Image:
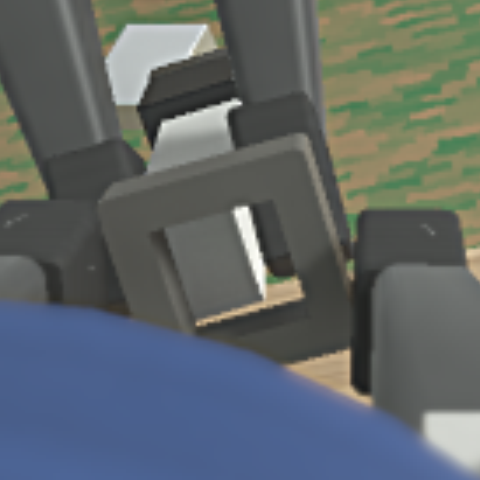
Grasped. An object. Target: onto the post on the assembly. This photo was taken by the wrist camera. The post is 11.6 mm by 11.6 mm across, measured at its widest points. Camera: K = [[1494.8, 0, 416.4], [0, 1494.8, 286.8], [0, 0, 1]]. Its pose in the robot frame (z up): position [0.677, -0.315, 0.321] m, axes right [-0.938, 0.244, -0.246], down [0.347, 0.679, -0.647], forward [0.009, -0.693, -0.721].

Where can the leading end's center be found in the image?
(236, 254)
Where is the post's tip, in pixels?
(194, 267)
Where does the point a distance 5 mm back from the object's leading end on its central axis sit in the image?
(232, 268)
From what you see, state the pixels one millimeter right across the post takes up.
9.5
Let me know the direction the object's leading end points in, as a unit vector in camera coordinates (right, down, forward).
[-0.02, -0.31, 0.95]
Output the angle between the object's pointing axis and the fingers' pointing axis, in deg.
0
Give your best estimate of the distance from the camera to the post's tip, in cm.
16.1 cm
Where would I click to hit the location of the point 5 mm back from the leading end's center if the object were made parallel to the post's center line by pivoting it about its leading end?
(236, 267)
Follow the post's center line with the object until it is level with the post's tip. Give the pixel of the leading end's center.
(237, 248)
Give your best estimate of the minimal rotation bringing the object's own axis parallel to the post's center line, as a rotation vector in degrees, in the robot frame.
[0, -2, 4]
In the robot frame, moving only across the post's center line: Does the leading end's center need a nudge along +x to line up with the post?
yes
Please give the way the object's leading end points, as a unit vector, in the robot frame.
[-0.08, -0.88, -0.48]
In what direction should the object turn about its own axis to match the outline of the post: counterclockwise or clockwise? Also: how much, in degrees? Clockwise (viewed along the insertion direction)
1 deg counterclockwise
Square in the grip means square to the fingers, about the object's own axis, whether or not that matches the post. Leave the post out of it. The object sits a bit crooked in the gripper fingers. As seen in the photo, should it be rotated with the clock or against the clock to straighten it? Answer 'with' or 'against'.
with
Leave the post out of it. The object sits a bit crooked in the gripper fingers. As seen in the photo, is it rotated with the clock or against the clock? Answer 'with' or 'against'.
against
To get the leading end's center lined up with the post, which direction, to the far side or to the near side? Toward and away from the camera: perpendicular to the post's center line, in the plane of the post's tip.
far side
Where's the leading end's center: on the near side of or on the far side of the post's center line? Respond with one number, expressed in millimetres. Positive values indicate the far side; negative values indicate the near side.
-2.6
